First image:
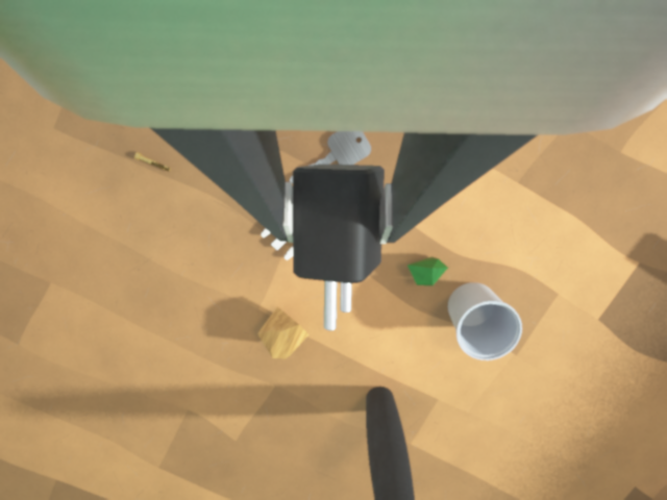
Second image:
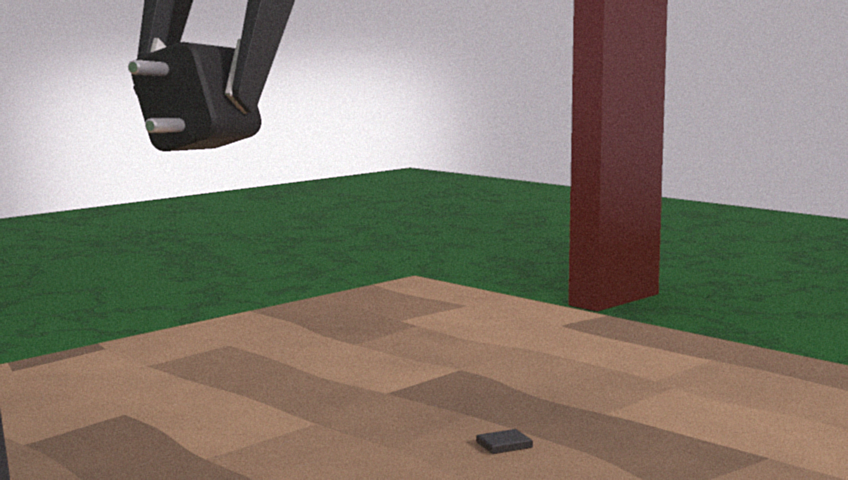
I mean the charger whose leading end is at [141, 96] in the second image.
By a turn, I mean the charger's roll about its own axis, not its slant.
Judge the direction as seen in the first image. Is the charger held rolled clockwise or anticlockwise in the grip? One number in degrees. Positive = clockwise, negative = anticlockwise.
18
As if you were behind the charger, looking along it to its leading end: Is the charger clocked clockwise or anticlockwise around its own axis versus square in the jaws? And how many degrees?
Clockwise, 18 deg
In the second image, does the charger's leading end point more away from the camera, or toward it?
Toward
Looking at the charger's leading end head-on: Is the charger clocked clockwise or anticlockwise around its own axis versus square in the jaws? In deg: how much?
Anticlockwise, 18 deg
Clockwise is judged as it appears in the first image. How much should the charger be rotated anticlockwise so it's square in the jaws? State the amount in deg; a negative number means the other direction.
18
